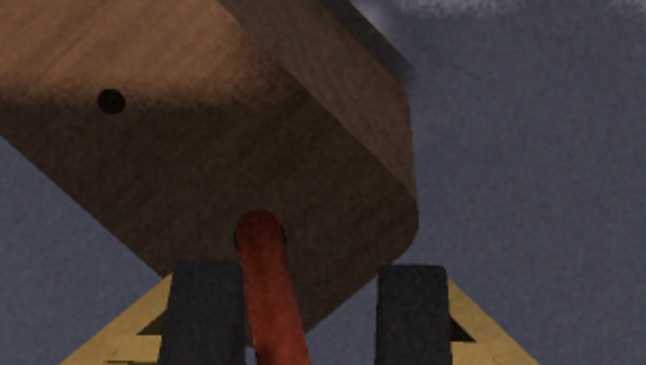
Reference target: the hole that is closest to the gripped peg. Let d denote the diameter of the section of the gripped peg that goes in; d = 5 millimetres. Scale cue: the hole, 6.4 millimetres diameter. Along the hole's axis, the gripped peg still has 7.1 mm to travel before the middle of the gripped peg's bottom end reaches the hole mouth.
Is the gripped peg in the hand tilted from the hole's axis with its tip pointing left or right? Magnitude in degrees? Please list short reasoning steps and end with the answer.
Tip at (258, 228)
20 mm back along its center line: (274, 314)
If it were straight, that would be at (245, 315)
The difference has a component of 28.6 px right
At about 10.0 px/mm, that's 28.6 / 10.0 = 2.9 mm
Its tail end leans asin(2.9 / 20) = 8° that way, so its tip points left
Answer: 8° left
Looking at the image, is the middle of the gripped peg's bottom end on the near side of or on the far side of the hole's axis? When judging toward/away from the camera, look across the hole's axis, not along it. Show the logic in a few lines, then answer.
Tip at (258, 228), hole at (259, 238)
Gap along the axis ≈ 7.1 mm
Pushed straight in, it lands at (262, 201)
Its miss has a component of 37.2 px to the near side
Scale that way ≈ 7.6 px/mm
Offset = 37.2 / 7.6 = 4.9 mm
Answer: Near side
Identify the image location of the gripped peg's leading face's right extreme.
(280, 230)
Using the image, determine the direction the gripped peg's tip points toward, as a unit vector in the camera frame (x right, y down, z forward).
[-0.14, -0.45, 0.88]
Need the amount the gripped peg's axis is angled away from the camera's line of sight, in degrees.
26
